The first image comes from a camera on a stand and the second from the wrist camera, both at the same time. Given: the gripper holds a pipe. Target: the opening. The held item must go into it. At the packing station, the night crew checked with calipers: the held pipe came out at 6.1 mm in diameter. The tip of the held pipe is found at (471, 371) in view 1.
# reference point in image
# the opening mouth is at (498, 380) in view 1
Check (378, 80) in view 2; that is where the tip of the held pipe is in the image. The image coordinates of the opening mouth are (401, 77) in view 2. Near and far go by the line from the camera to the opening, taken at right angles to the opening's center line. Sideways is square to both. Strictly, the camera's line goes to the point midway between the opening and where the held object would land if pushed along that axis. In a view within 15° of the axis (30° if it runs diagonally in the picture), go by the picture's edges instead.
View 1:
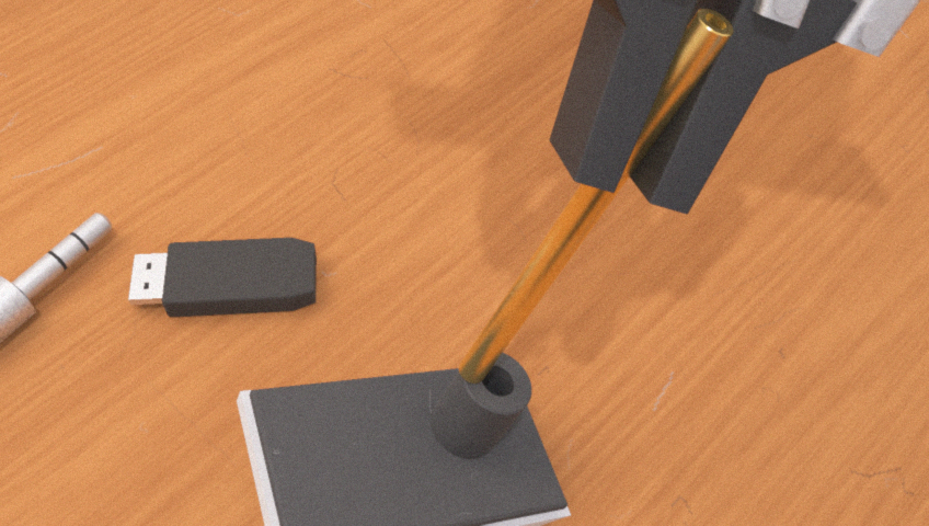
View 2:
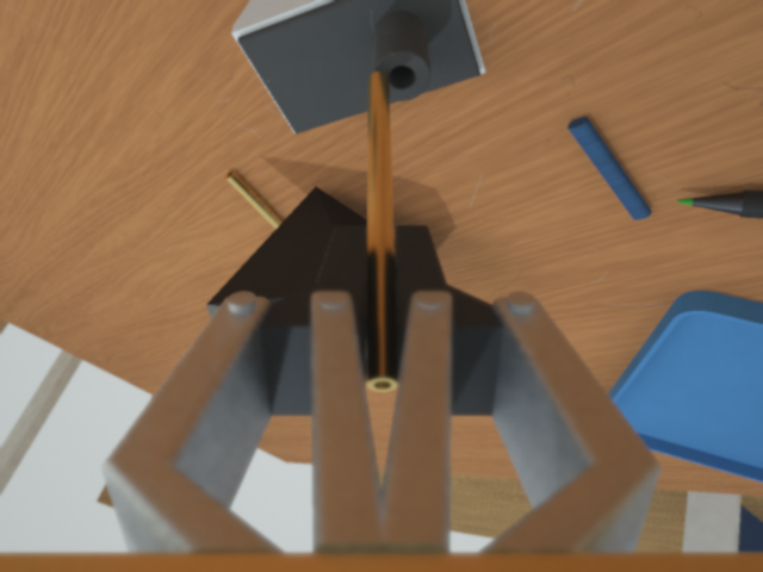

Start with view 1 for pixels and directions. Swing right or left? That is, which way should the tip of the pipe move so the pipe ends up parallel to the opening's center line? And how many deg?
0°
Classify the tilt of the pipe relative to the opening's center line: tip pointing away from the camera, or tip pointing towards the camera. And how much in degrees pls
0°
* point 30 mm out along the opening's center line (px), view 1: (556, 300)
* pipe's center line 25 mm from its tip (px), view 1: (518, 304)
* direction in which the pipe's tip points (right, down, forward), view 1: [-0.36, 0.62, 0.70]
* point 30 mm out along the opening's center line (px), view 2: (405, 149)
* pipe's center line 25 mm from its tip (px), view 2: (379, 139)
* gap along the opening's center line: 1 mm
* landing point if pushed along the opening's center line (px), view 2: (378, 78)
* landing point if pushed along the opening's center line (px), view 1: (469, 374)
